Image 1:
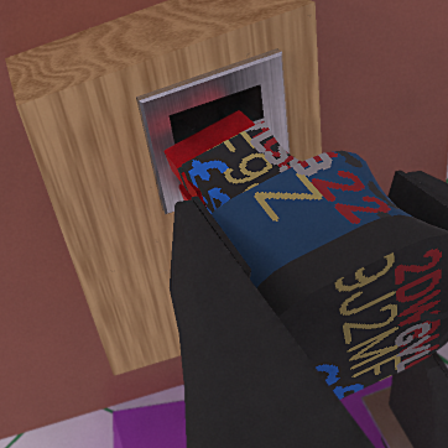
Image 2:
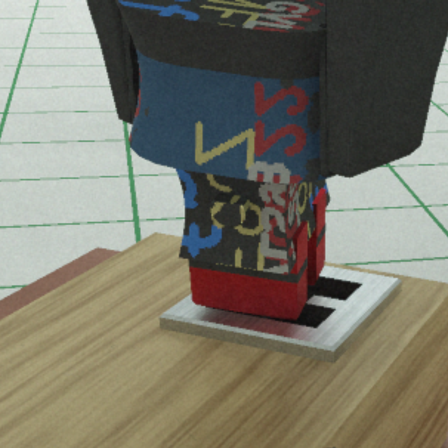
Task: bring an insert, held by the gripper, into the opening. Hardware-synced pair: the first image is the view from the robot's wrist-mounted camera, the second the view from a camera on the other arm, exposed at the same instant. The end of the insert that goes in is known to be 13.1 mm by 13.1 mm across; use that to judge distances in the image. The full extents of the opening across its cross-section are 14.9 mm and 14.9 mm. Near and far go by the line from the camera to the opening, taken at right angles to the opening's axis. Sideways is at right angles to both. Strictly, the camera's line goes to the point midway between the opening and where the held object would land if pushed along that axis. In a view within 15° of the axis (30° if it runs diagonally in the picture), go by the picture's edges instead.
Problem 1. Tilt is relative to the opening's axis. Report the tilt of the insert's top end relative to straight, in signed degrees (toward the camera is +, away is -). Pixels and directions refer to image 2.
+9°
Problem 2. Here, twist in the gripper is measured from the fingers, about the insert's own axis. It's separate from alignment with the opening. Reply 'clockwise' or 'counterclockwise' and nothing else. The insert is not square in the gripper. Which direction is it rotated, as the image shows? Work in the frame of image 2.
counterclockwise
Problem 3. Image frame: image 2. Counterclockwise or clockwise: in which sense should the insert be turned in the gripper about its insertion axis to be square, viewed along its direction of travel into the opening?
Clockwise
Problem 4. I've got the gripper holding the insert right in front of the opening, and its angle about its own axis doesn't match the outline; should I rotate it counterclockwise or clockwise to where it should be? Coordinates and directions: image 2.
Rotate it 10° clockwise.
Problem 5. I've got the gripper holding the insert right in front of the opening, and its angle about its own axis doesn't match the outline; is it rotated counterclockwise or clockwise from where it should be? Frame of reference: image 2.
It's rotated 10° counterclockwise from where it should be.
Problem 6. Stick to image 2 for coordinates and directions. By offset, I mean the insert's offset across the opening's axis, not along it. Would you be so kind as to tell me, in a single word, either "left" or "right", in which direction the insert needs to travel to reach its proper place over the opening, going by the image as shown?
right
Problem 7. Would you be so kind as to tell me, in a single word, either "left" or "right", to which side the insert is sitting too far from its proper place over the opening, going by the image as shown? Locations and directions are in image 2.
left
